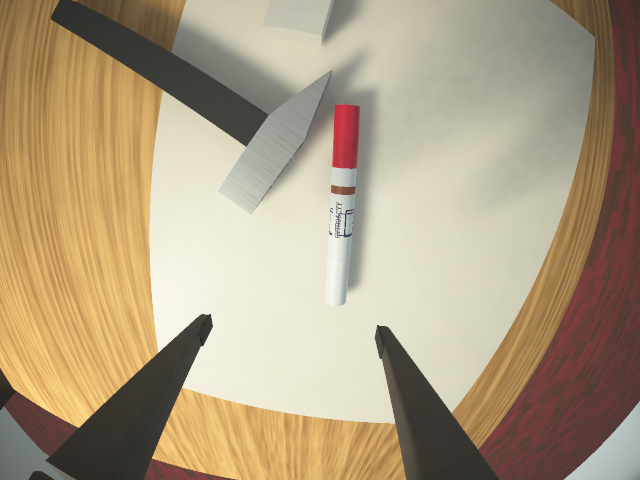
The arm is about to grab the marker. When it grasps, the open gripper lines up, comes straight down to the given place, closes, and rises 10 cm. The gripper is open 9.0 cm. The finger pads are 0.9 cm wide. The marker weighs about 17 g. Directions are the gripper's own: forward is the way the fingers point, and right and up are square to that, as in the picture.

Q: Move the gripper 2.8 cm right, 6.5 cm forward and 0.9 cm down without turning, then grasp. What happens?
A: It's held firmly, and lifts cleanly.

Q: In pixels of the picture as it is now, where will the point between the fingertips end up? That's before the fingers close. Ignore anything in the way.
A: (336, 285)

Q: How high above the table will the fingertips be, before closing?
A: 0.8 cm

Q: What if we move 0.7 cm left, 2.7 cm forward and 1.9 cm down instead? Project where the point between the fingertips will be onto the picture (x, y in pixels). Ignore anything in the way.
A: (284, 325)

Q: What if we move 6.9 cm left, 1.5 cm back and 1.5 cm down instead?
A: (170, 350)

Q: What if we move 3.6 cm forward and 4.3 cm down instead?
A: (296, 344)

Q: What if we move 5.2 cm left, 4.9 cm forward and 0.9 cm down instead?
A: (226, 289)
